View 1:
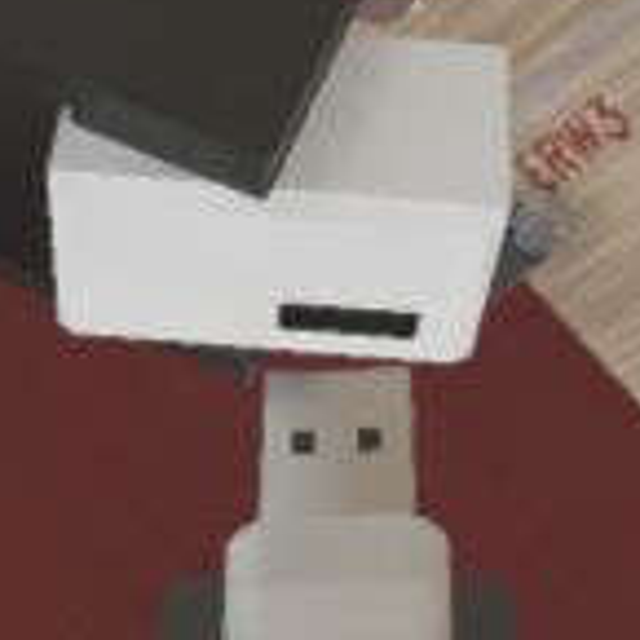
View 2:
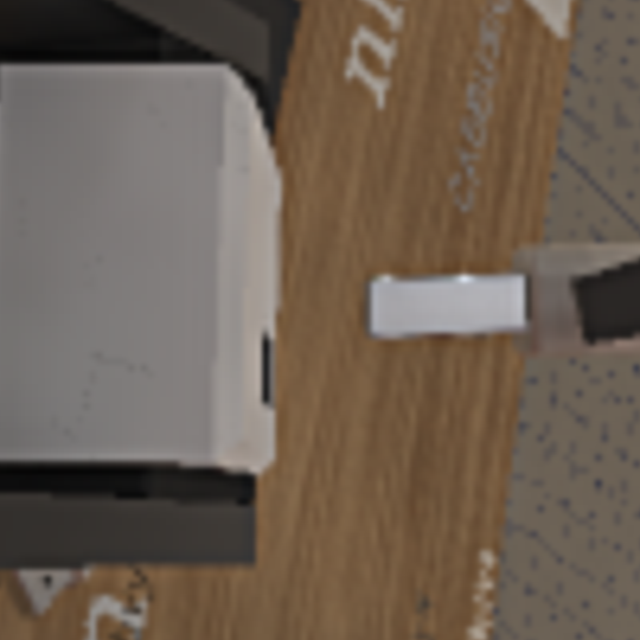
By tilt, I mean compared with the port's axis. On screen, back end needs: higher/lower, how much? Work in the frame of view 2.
Lower, 3°
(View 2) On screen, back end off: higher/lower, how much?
Higher, 3°
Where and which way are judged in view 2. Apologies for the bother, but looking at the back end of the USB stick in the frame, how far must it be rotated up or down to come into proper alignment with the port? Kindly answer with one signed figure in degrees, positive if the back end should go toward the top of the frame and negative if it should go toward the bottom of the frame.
-3°
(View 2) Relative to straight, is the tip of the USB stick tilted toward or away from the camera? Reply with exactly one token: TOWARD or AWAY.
TOWARD
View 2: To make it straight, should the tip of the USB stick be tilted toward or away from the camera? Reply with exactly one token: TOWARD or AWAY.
AWAY
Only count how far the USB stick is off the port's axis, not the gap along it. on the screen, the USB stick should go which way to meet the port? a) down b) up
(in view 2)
a
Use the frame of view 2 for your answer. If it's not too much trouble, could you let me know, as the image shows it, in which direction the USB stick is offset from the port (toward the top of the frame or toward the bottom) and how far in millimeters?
Toward the top of the frame, 5 mm
